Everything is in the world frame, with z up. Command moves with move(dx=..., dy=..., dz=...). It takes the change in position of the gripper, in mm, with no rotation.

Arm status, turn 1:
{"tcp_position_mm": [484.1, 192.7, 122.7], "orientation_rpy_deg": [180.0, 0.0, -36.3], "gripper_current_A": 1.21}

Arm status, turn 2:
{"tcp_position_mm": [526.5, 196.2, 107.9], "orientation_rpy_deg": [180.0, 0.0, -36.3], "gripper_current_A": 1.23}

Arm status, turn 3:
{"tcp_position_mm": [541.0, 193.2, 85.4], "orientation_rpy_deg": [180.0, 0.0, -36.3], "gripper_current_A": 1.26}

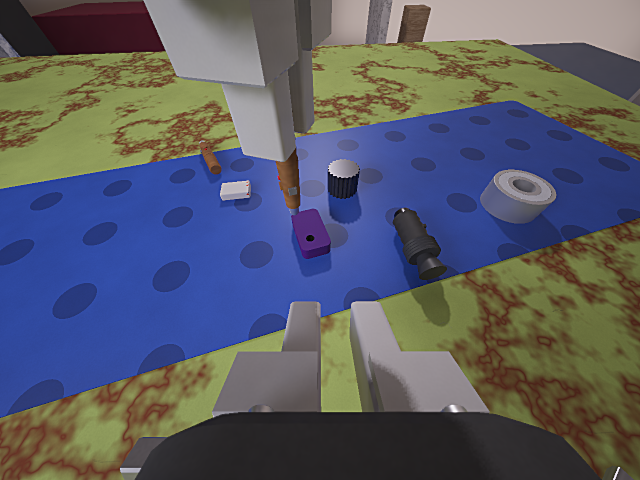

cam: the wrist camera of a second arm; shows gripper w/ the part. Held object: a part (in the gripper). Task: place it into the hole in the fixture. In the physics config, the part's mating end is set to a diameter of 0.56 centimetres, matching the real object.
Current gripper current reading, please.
1.26 A
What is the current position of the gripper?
[541.0, 193.2, 85.4]
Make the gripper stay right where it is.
move(dx=0.0, dy=0.0, dz=0.0)
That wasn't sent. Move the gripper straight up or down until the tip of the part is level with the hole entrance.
move(dx=0.0, dy=0.0, dz=-27.3)
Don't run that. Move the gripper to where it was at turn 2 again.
move(dx=-14.5, dy=3.0, dz=22.5)
